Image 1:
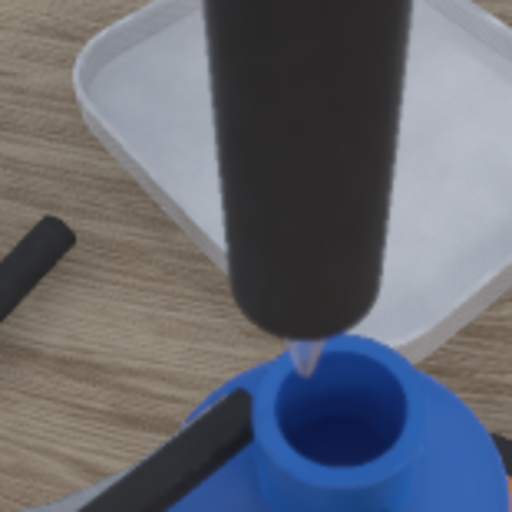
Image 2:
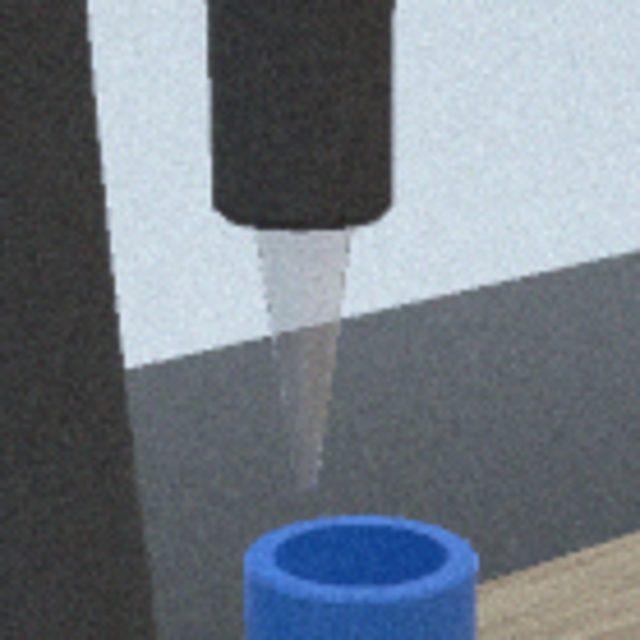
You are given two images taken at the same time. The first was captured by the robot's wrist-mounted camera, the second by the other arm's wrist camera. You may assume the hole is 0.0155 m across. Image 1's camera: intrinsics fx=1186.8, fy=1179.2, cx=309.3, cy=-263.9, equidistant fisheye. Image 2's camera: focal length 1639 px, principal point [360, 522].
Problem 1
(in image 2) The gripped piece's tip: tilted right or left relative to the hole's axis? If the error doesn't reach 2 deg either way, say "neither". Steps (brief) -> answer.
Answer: Tip at [306, 488]
30 mm back along its center line: [302, 131]
If it were straight, that would be at [302, 131]
The difference has a component of 0.0 px left
At about 12.59 px/mm, that's 0.0 / 12.59 = 0.0 mm
Its tail end leans asin(0.0 / 30) = 0° that way
So: neither
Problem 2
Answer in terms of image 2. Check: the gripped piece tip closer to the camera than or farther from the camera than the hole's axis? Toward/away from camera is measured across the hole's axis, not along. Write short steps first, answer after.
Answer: Image 2: tip at [306, 488], hole at [360, 554]
Image 1: tip at [304, 370], hole at [341, 408]
Let g be the gap along the axis, d the offset away from image 2's camera, and s the offset to the right in image 2
s ≈ -4.7 mm
In image 2 it looks 5.6 mm out along the axis: 0.93 g + 0.36 d + 0.01 s = 5.6
In image 1 it looks -4.4 mm across the axis (right is positive): 0.61 d + 0.79 s = -4.4
Solving: g = 6.5 mm, d = -1.1 mm
So: Closer
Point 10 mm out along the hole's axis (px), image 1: [343, 376]
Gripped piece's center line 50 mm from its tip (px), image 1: [306, 127]
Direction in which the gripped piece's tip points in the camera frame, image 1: [-0.01, 0.81, 0.59]
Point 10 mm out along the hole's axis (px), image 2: [360, 445]
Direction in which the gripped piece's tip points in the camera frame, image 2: [0.00, 0.94, 0.34]
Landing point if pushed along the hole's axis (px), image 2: [307, 559]
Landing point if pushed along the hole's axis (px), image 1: [304, 391]
